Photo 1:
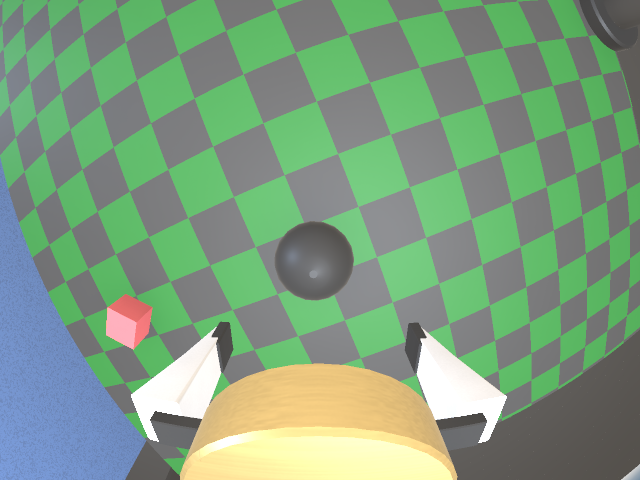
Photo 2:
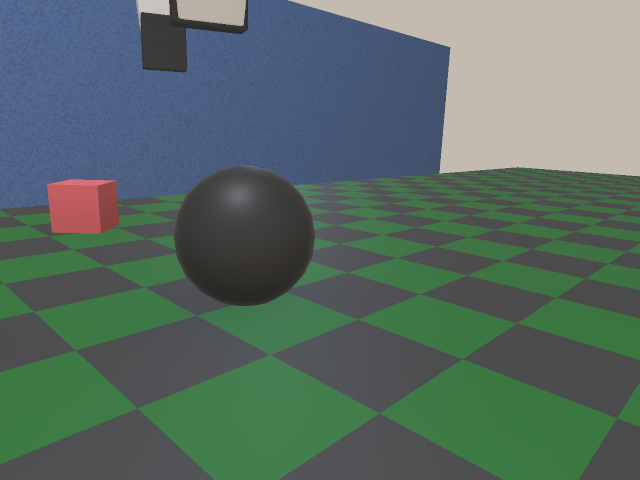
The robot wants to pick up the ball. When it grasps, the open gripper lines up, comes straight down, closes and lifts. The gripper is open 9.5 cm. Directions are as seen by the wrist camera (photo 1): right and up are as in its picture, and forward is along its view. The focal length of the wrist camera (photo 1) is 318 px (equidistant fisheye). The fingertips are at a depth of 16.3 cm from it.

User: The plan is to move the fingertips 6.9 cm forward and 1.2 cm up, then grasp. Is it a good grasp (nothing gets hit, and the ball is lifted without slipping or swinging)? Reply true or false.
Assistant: false

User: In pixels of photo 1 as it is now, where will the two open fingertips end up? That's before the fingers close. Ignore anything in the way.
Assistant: [255, 294] and [382, 295]

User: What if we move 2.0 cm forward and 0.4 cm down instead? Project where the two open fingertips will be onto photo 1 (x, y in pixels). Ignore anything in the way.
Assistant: [240, 332] and [397, 333]

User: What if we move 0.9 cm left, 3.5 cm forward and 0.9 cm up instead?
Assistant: [232, 306] and [378, 307]
